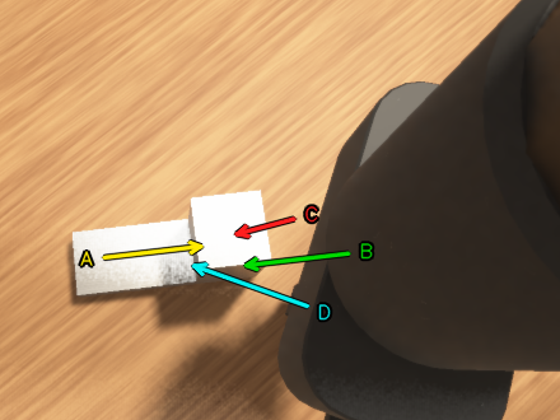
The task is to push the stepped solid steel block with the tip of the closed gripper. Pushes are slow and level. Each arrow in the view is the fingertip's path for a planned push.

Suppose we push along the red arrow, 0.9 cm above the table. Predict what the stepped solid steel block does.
It slides along with almost no turn.
